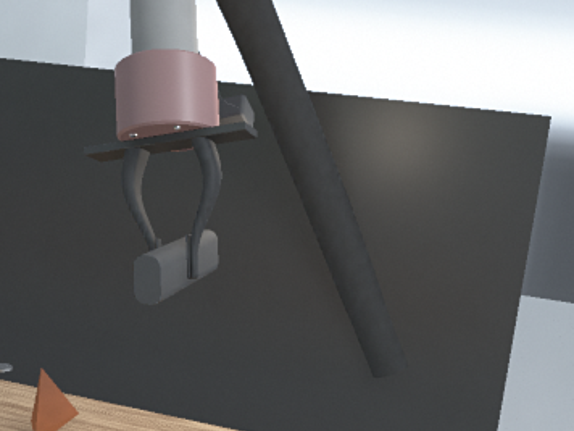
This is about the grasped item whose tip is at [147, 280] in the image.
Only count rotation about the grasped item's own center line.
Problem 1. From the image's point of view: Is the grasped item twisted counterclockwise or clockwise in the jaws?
clockwise
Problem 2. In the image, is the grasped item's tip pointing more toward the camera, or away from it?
toward
